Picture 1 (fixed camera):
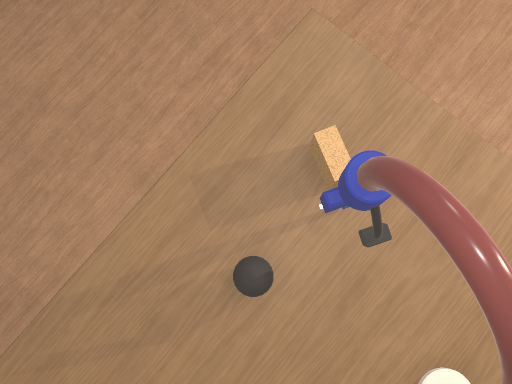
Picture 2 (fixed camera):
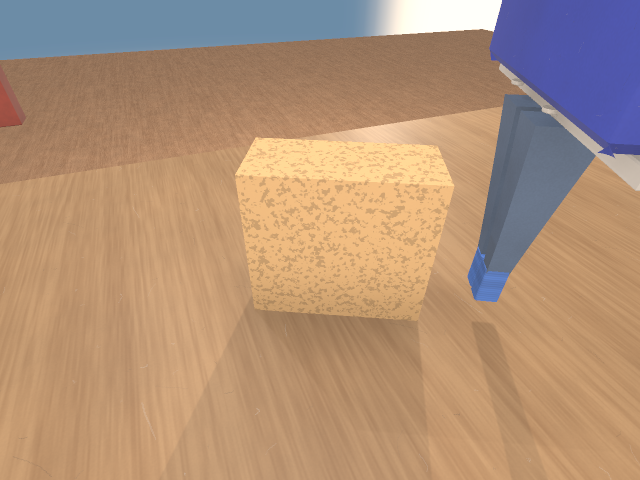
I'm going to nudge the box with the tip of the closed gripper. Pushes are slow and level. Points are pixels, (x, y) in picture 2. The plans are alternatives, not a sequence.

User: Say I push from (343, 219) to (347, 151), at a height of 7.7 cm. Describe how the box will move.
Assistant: It starts to tip over.

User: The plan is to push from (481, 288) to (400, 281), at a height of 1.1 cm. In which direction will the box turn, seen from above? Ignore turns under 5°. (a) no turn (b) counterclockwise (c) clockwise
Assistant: a

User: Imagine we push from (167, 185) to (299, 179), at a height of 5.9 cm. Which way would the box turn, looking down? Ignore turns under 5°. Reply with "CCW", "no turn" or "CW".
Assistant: CW
